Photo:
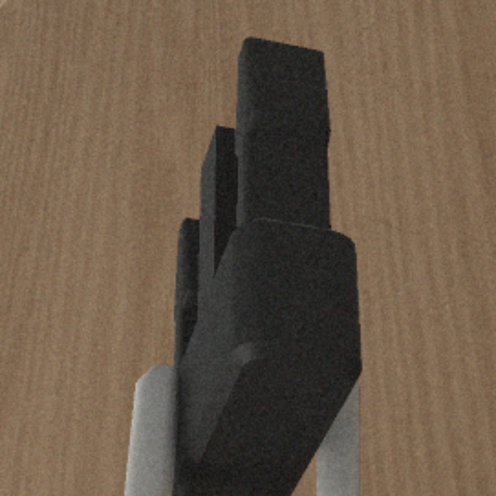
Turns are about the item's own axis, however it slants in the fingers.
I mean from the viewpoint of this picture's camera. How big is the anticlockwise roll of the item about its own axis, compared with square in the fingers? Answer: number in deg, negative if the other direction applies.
-18
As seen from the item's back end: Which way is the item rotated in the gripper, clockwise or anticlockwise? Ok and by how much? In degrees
18° clockwise
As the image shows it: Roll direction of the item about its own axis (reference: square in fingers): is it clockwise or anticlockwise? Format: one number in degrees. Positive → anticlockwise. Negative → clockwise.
-18
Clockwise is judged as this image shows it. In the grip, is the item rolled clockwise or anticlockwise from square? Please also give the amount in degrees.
18° clockwise
